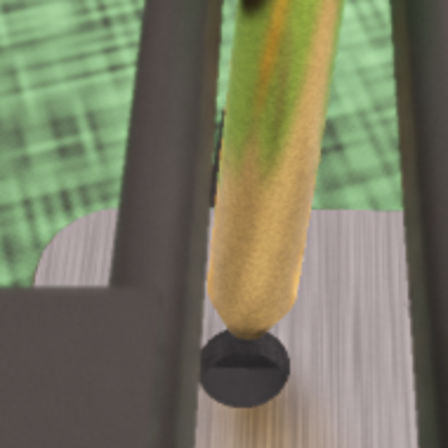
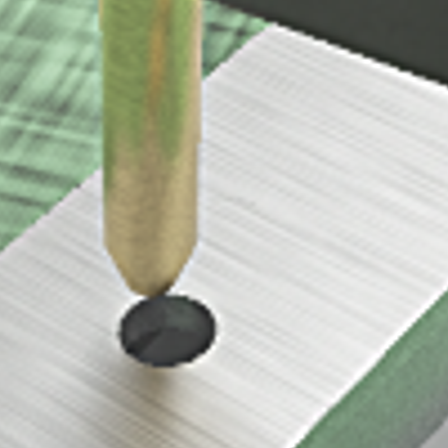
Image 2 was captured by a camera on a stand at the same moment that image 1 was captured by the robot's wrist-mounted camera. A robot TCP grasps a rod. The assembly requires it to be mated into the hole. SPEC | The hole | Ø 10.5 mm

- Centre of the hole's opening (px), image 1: (243, 366)
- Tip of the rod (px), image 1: (247, 318)
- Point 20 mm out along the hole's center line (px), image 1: (239, 257)
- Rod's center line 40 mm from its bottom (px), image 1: (280, 75)
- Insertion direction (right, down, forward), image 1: [-0.01, 0.76, 0.65]
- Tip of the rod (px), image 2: (150, 280)
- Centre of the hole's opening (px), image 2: (167, 330)
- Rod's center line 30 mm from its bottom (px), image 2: (151, 47)
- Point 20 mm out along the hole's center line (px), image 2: (156, 193)
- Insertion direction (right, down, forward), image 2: [0.05, 0.74, 0.67]
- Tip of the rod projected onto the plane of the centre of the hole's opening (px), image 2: (153, 317)
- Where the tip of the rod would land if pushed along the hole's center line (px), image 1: (248, 348)
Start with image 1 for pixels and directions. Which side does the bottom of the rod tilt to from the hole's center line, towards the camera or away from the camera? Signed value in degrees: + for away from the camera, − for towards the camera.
+0.4
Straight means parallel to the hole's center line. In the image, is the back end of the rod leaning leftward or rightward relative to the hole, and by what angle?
Rightward, 5.5°
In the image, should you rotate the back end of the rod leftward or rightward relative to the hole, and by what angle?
Leftward, 5.5°
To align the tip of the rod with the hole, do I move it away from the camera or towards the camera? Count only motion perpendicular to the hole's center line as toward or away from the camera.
Towards
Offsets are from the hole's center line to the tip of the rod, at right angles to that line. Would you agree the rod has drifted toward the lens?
No
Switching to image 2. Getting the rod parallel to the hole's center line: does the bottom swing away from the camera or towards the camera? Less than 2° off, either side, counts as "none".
Away
